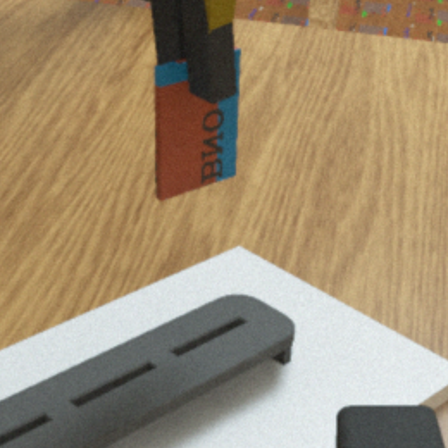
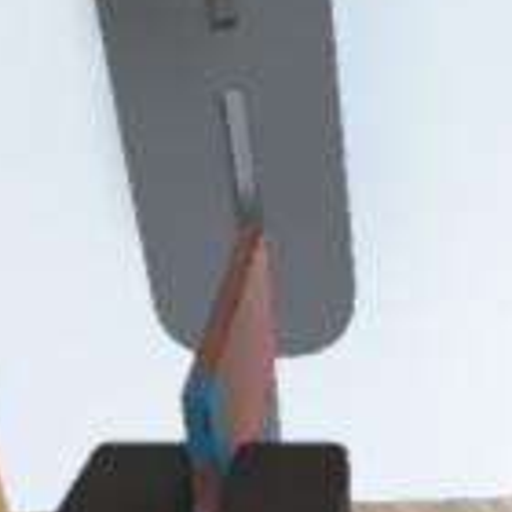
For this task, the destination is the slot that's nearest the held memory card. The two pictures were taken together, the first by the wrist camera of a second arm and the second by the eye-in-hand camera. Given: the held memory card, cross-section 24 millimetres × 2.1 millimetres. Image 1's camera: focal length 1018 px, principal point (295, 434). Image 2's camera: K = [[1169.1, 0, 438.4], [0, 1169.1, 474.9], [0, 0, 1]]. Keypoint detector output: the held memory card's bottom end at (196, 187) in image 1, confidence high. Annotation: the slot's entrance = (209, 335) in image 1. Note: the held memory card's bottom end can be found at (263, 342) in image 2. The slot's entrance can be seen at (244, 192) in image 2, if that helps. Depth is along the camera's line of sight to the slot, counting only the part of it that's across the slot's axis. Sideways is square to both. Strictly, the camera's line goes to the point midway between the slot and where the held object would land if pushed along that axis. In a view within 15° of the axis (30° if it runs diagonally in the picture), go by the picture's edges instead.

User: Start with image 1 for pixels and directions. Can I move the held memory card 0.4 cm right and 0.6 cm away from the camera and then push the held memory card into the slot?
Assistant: Not yet. That move goes the wrong way. Twist the held memory card 2° counterclockwise, as seen from its rear end. Move the held memory card 0.4 cm right and 0.6 cm towards the camera. Then slide it straight in.
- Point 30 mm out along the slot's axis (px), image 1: (211, 235)
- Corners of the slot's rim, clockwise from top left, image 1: (170, 350), (238, 317), (245, 321), (178, 355)
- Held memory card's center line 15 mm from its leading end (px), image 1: (197, 128)
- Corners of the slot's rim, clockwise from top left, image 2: (219, 93), (242, 92), (267, 282), (246, 283)
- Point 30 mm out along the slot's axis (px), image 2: (206, 292)
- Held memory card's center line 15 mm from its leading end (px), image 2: (242, 421)
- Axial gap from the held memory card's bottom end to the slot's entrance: 4.0 cm
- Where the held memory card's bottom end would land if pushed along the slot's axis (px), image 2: (301, 199)
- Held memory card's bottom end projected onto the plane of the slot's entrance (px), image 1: (194, 322)
